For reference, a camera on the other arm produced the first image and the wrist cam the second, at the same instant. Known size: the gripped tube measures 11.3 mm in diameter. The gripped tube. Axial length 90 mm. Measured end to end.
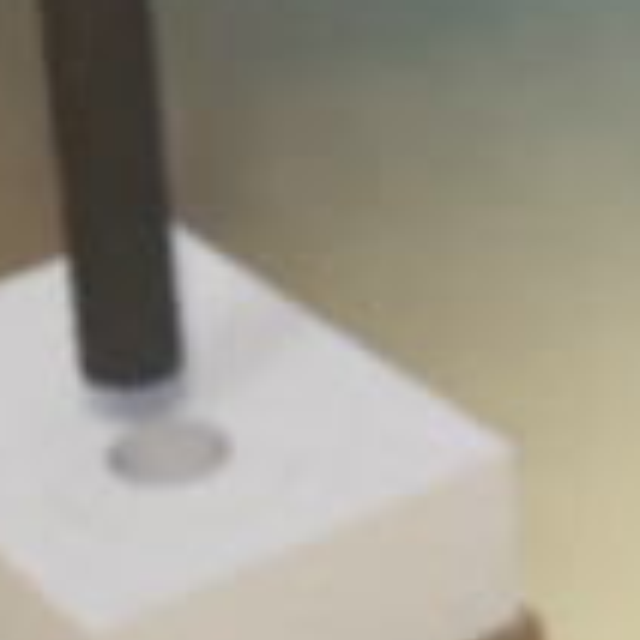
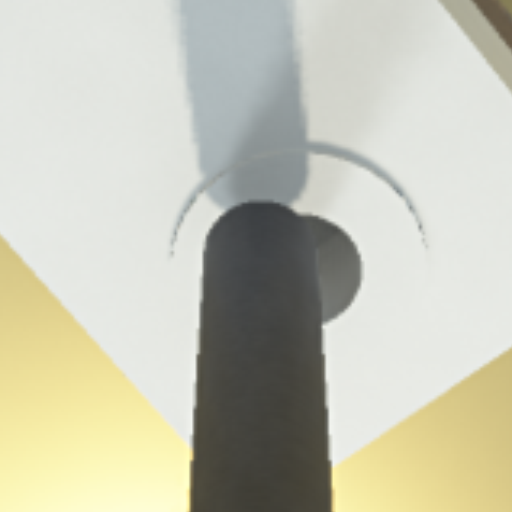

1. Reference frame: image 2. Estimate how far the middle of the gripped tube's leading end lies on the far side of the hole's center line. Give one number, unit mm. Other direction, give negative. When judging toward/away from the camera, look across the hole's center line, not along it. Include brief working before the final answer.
Image 2: tip at (260, 253), hole at (299, 271)
Image 1: tip at (131, 363), hole at (169, 452)
Let g be the gap along the axis, d the offset away from image 2's camera, and s the offset to the right in image 2
s ≈ -3.8 mm
In image 2 it looks -2.0 mm out along the axis: 0.44 g + 0.9 d + 0.02 s = -2.0
In image 1 it looks 9.7 mm out along the axis: 0.85 g - 0.52 d - 0.06 s = 9.7
Solving: g = 7.6 mm, d = -5.8 mm
Answer: -5.8
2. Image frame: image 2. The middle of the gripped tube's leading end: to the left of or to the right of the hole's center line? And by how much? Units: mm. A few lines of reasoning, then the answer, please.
Tip at (260, 253), hole at (299, 271)
Gap along the axis ≈ 7.5 mm
Pushed straight in, it lands at (260, 220)
Its miss has a component of 37.2 px left
Scale that way ≈ 9.78 px/mm
Offset = 37.2 / 9.78 = 3.8 mm
Answer: Left, 3.8 mm
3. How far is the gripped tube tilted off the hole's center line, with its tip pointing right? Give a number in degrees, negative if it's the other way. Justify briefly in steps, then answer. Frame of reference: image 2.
Tip at (260, 253)
30 mm back along its center line: (260, 409)
If it were straight, that would be at (260, 409)
The difference has a component of 0.0 px left
At about 11.84 px/mm, that's 0.0 / 11.84 = 0.0 mm
Its rear end leans asin(0.0 / 30) = 0° that way
Answer: 0
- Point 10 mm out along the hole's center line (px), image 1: (161, 369)
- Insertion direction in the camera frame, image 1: [0.05, 0.91, 0.42]
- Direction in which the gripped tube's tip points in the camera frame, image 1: [0.05, 0.91, 0.42]
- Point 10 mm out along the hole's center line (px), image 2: (300, 317)
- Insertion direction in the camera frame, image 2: [0.00, -0.30, 0.95]
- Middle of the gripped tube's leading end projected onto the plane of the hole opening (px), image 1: (137, 424)
